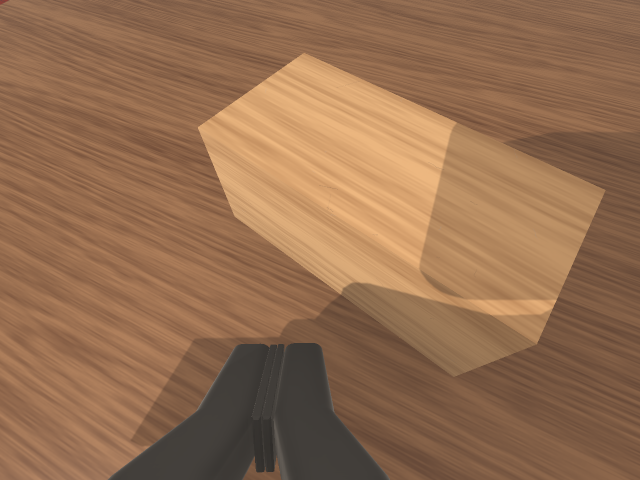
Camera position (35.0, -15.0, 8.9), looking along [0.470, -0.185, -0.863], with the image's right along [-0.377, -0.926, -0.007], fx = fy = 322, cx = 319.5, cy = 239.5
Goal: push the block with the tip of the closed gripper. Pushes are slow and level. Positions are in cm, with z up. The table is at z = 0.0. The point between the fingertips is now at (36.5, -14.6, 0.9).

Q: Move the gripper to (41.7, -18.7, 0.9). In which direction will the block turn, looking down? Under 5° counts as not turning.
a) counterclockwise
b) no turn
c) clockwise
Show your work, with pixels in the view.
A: The push goes from (278, 365) to (347, 162).
In the view, it goes mostly up.
The center of mass is at (374, 206). Projected to the push's height, it's at (370, 224).
The push's line passes left of the center of mass.
Pushing up, left of the center of mass, turns it clockwise.
Answer: c
